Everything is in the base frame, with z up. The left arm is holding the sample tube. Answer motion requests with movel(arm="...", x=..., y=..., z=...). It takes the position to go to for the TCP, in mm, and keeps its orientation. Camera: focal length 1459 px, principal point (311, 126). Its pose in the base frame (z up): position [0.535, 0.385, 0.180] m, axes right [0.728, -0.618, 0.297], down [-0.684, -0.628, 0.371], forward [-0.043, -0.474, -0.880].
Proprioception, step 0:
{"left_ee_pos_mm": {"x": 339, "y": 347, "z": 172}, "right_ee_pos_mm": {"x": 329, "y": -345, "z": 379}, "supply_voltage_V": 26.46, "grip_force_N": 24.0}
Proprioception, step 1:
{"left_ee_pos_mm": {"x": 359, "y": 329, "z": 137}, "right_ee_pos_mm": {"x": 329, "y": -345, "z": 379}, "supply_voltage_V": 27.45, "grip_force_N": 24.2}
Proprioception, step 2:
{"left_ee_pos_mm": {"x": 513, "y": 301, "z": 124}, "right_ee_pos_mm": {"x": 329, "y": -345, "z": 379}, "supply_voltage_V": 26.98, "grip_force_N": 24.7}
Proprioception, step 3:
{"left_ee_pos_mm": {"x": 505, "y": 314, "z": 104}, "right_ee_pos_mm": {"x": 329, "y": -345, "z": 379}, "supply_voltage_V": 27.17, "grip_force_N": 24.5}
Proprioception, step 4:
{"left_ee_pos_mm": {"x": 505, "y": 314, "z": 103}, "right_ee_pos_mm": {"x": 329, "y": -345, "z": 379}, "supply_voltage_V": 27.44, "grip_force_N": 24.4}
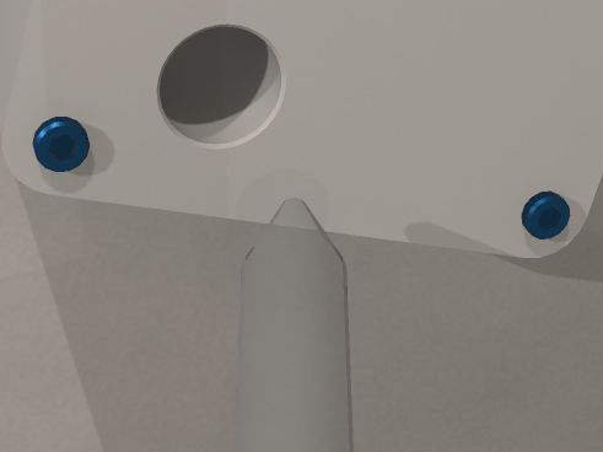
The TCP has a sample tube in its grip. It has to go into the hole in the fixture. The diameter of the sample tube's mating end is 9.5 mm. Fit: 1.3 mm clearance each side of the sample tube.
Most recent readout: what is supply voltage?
27.44 V
